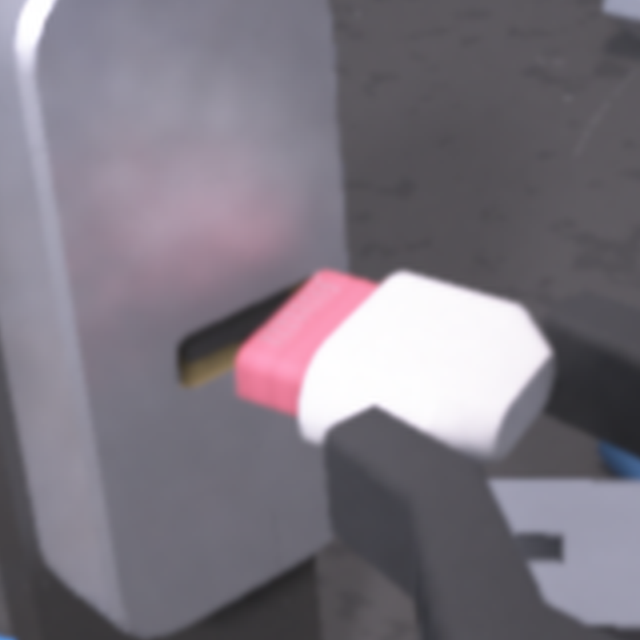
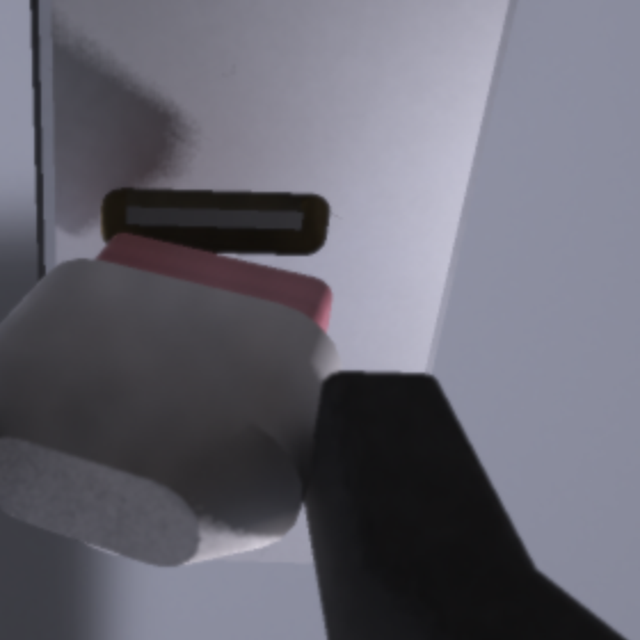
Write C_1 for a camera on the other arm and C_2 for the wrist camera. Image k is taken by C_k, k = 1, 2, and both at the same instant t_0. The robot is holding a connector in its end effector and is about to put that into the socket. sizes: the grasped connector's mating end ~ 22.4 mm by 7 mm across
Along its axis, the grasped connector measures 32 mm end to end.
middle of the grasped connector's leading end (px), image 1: (283, 332)
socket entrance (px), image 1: (250, 332)
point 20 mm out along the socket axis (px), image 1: (356, 391)
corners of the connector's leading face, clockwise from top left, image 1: (235, 354), (327, 264), (327, 312), (236, 402)
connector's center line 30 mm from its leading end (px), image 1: (512, 403)
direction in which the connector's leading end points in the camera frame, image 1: [-0.85, -0.29, 0.44]
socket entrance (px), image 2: (214, 222)
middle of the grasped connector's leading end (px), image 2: (216, 284)
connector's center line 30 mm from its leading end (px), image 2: (92, 487)
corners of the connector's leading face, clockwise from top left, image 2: (110, 228), (335, 280), (326, 343), (108, 288)
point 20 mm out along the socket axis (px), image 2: (227, 355)
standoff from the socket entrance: 6.7 mm
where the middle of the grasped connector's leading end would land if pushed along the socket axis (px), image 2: (212, 244)
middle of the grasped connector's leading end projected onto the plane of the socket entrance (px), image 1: (248, 313)
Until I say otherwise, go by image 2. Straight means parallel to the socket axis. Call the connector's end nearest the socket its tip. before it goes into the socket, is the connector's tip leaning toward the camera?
no
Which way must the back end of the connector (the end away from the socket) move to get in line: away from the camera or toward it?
Away from the camera
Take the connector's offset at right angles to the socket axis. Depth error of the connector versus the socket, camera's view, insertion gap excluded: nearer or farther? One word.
farther
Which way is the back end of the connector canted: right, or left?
It's canted left.
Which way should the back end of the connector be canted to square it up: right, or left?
It should be canted right.
